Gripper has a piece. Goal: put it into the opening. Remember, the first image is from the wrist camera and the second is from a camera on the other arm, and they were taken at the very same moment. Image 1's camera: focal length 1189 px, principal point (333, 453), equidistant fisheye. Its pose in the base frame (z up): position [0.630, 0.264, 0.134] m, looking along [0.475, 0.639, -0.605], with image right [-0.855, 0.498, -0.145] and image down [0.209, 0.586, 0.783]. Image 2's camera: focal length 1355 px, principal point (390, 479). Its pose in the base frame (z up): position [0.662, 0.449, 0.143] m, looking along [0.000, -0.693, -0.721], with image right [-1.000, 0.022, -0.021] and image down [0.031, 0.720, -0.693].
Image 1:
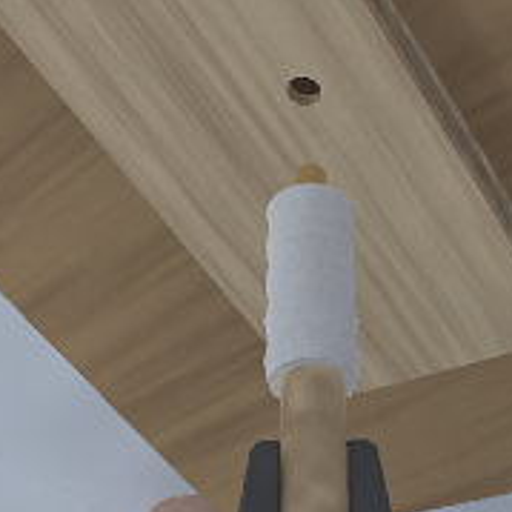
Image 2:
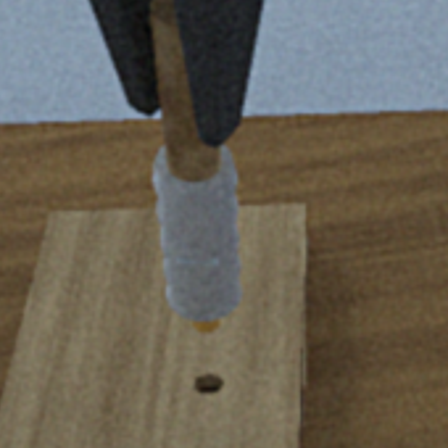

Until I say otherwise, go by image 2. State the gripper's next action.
Swing the piece's rear end 3° to the left and 12° further from the camera, pivoting on its tip. Move the piece 0.9 mm to the left and 3.0 mm further from the camera. Then push it straight in.
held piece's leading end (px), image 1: (309, 174)
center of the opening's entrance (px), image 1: (303, 91)
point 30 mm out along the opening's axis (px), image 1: (250, 277)
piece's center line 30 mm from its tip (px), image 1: (313, 421)
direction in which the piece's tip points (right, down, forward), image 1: [-0.02, -0.86, 0.51]
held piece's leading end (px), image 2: (206, 322)
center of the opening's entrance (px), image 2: (208, 383)
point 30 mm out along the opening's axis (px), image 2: (176, 183)
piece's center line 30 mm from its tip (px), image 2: (191, 131)
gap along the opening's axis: 12.3 mm
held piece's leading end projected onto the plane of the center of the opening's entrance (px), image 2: (218, 398)
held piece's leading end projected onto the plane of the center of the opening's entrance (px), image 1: (327, 106)
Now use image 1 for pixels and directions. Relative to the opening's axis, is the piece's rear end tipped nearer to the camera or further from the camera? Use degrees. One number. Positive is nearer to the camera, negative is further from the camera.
-5
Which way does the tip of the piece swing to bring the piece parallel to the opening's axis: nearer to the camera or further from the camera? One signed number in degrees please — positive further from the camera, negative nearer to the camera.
5
